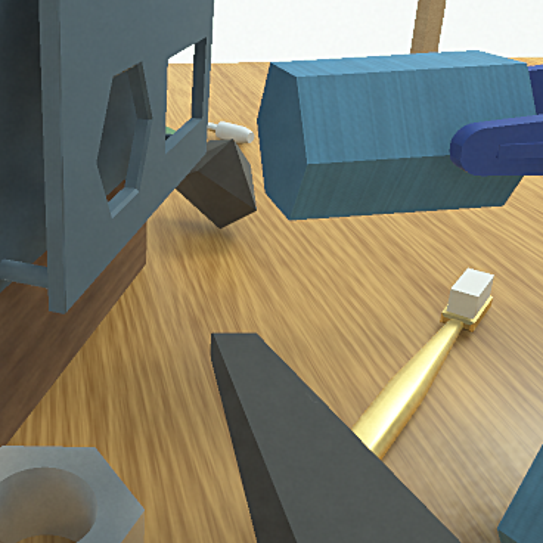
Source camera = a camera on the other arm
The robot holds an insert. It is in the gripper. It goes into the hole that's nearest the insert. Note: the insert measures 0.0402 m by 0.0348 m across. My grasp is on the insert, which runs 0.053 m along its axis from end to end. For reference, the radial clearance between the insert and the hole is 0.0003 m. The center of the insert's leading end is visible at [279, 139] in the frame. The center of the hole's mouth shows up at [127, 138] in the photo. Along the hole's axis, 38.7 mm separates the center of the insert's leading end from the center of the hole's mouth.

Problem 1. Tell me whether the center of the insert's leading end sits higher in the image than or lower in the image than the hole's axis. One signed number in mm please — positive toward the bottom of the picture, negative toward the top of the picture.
-3.8
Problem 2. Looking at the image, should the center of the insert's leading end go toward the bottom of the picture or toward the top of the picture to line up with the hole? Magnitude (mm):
Down, 3.8 mm
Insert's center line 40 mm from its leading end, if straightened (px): [459, 158]
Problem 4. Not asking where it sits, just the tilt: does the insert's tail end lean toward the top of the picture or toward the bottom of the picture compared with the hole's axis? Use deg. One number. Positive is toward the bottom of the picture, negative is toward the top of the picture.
-9.6
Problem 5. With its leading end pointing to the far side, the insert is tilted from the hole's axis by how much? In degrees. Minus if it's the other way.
-24.8
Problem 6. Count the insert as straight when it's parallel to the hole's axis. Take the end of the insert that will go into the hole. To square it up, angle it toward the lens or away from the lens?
Away from the lens
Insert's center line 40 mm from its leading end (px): [438, 129]
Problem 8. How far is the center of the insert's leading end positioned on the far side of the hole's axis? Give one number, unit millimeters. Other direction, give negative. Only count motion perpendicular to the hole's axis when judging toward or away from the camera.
1.6
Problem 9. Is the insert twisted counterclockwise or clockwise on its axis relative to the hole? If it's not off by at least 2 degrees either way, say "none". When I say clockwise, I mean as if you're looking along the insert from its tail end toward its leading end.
none
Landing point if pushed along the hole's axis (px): [130, 124]
